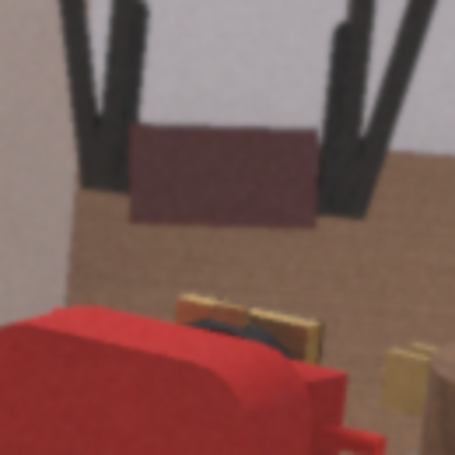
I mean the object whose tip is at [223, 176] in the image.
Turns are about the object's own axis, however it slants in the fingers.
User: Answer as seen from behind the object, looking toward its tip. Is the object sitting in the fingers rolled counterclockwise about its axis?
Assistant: no
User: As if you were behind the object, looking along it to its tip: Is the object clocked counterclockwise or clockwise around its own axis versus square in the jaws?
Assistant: clockwise
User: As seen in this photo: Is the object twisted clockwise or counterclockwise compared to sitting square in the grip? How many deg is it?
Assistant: counterclockwise, 5°
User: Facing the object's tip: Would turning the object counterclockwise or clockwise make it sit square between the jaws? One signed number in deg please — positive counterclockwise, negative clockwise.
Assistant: -5
